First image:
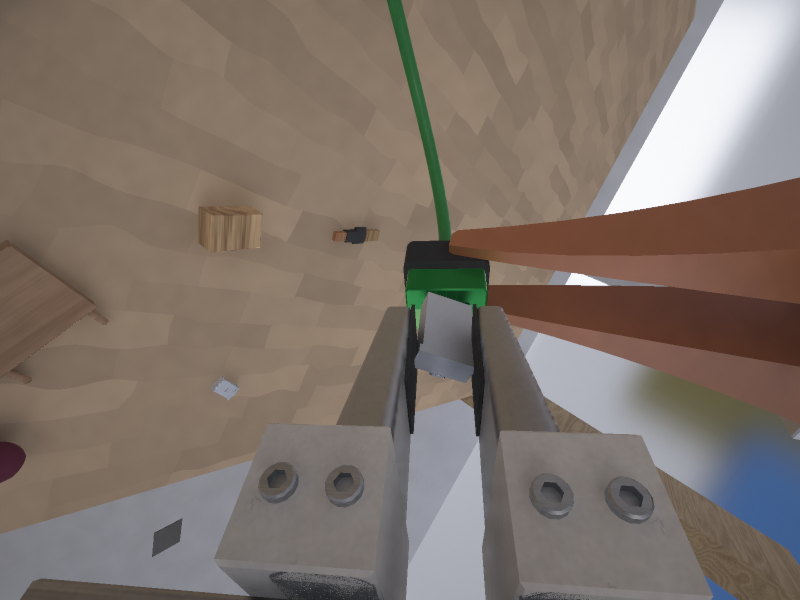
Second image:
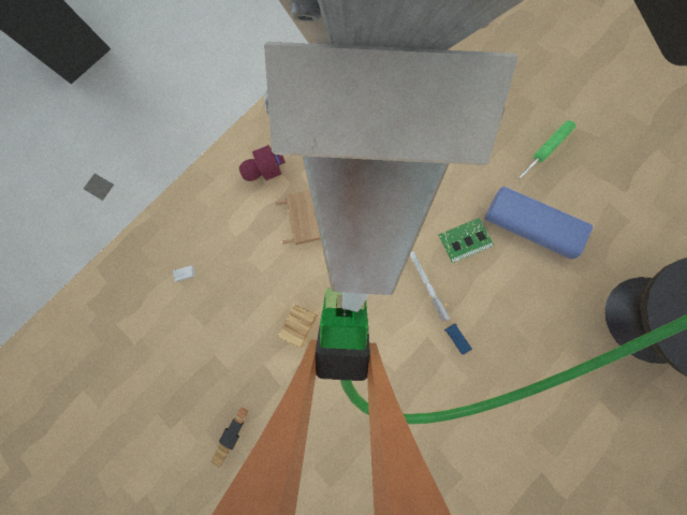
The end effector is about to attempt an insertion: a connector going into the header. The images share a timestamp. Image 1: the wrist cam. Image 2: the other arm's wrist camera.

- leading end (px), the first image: (446, 305)
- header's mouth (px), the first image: (445, 311)
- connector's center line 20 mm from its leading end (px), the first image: (443, 363)
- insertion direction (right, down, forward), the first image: [0.10, -0.64, 0.77]
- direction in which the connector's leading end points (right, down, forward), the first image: [0.12, -0.64, 0.76]
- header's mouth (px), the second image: (345, 305)
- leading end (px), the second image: (356, 300)
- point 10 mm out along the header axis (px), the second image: (346, 280)
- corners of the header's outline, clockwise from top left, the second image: (337, 294), (353, 295), (353, 317), (335, 316)
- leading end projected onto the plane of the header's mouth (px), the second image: (356, 306)
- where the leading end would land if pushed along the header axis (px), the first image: (446, 300)
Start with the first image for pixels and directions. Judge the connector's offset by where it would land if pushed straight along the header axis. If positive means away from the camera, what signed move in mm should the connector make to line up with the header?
+3.9 mm
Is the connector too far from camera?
No
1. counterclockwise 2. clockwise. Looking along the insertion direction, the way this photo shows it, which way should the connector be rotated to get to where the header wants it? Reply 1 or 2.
1
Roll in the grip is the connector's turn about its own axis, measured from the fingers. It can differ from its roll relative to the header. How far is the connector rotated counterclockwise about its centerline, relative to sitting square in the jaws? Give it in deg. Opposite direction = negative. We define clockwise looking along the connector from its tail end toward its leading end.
-22
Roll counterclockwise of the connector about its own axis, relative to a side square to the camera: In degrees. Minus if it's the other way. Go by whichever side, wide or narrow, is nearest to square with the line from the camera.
-20
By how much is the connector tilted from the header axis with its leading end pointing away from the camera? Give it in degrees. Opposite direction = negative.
-1
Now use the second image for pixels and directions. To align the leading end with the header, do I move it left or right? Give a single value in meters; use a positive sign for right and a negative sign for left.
-0.0039
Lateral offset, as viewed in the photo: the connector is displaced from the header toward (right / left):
Right
